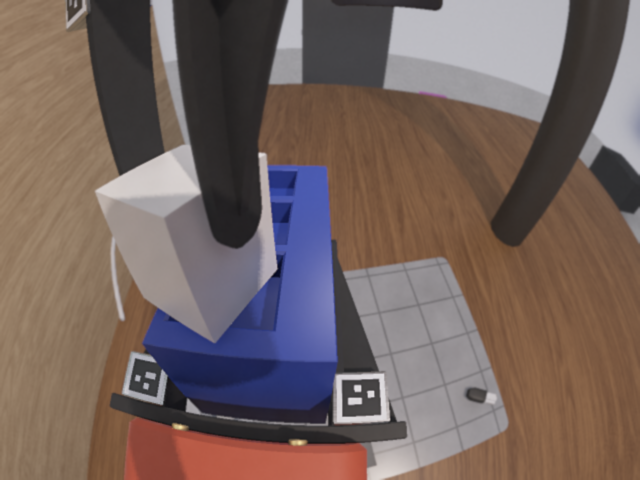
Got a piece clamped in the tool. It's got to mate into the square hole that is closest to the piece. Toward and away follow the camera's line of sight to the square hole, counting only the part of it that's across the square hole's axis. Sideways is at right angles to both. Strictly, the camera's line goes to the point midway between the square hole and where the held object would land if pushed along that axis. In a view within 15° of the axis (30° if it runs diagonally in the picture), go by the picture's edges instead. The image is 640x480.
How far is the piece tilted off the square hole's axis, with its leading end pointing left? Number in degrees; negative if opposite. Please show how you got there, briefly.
Leading end at (208, 284)
30 mm back along its center line: (182, 197)
If it were straight, that would be at (184, 197)
The difference has a component of 2.3 px left
At about 3.95 px/mm, that's 2.3 / 3.95 = 0.6 mm
Its rear end leans asin(0.6 / 30) = 1° that way, so its leading end points right
Answer: -1

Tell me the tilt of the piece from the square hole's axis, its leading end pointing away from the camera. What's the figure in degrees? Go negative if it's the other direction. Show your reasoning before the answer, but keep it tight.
Leading end at (208, 284)
30 mm back along its center line: (182, 197)
If it were straight, that would be at (184, 197)
The difference has a component of 0.5 px away from the camera
At about 1.73 px/mm, that's 0.5 / 1.73 = 0.3 mm
Its rear end leans asin(0.3 / 30) = 1° that way, so its leading end points towards the camera
Answer: -1

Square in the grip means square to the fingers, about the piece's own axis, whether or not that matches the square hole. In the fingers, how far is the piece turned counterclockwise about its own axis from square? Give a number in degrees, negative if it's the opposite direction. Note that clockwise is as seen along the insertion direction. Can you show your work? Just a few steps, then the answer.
Across its leading end, its midline runs from (174, 318) to (238, 254)
Square in the fingers, that would run from (174, 318) to (238, 254)
So it's rolled about 0°
Answer: 0

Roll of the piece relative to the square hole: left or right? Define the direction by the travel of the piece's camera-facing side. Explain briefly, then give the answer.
Across its leading end, its midline runs from (174, 318) to (238, 254)
Matched to the square hole, that would run from (193, 324) to (221, 251)
So it's rolled about 25° left
Answer: Left
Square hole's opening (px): (228, 283)
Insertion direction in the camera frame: [-0.03, 0.80, 0.60]
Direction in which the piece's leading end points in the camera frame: [-0.01, 0.80, 0.60]
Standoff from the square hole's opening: 1.4 mm
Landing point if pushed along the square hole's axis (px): (209, 287)
